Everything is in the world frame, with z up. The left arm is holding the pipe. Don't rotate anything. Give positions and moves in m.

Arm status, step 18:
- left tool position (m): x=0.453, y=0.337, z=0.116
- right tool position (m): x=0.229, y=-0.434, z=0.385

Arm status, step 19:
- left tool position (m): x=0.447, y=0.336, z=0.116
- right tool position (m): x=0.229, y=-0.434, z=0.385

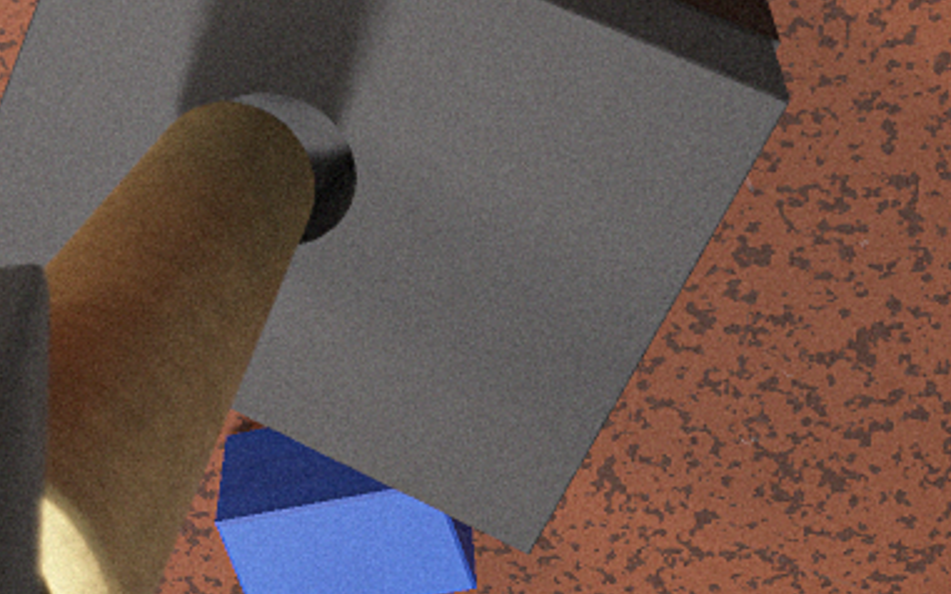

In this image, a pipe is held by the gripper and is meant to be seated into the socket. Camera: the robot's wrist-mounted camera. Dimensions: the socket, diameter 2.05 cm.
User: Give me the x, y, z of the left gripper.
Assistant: x=0.447, y=0.336, z=0.116
